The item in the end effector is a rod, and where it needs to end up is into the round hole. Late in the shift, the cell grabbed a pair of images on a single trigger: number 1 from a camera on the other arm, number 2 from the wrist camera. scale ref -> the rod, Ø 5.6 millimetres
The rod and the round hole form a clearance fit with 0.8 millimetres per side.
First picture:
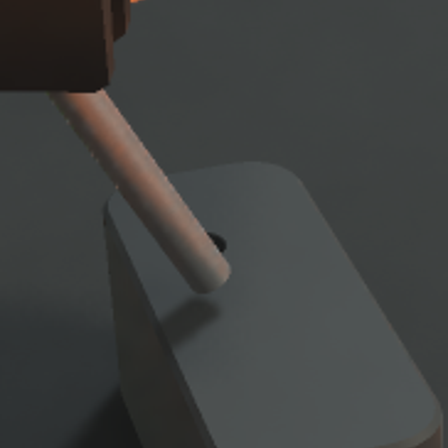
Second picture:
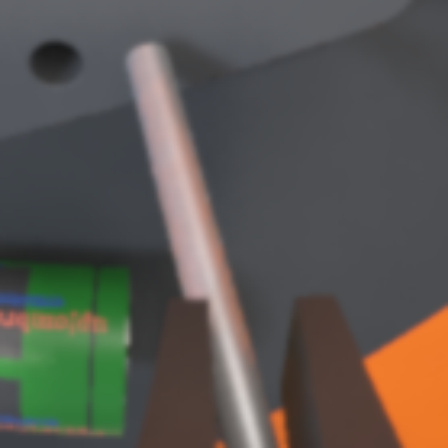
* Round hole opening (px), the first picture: [197, 246]
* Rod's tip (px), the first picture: [210, 277]
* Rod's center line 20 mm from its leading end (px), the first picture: [133, 171]
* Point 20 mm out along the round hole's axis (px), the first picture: [187, 114]
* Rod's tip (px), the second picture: [146, 57]
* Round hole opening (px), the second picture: [56, 64]
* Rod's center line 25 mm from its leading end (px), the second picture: [191, 225]
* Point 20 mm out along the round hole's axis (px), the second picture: [41, 151]
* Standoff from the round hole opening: 3 mm
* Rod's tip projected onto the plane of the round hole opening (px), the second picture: [147, 46]
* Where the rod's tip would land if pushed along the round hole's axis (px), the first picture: [211, 296]
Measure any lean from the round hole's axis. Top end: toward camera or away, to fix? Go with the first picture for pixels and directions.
away
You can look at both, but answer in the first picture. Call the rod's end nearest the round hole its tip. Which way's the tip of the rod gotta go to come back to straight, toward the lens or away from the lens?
Toward
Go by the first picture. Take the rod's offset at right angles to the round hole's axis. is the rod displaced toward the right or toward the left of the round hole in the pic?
toward the right
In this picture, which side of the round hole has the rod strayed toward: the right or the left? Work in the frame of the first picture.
It has strayed toward the right.
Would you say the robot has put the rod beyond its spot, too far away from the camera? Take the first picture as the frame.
No
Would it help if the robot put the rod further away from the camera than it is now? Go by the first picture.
Yes
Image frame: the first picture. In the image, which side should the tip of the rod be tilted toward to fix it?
Left
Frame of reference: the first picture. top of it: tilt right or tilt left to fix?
right
